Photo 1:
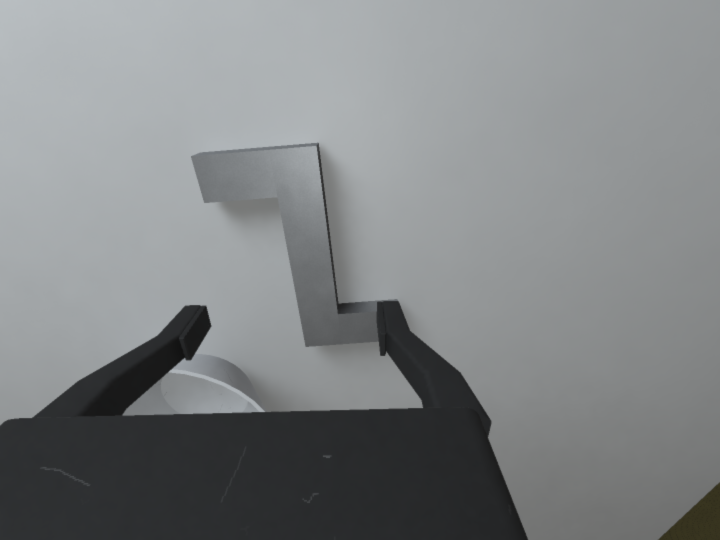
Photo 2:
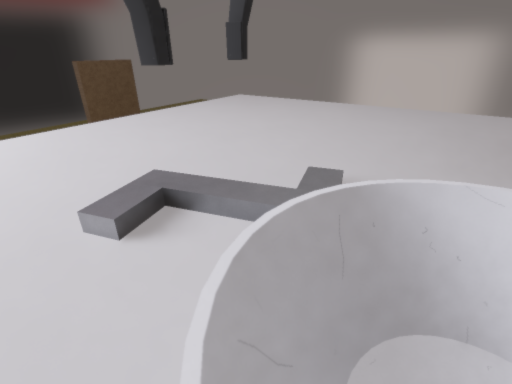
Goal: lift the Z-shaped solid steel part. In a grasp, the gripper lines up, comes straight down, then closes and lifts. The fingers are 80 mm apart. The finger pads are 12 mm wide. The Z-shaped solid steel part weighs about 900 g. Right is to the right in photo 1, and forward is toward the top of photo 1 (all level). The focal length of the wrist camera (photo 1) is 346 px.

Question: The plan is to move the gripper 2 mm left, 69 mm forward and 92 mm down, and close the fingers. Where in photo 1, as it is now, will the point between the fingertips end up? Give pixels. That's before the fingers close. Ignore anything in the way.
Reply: [301, 138]

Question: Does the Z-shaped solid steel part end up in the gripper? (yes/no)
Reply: no

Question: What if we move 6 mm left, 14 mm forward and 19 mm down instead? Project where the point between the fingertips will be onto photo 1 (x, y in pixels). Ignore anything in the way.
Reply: [284, 270]

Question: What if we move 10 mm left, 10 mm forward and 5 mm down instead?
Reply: [271, 290]
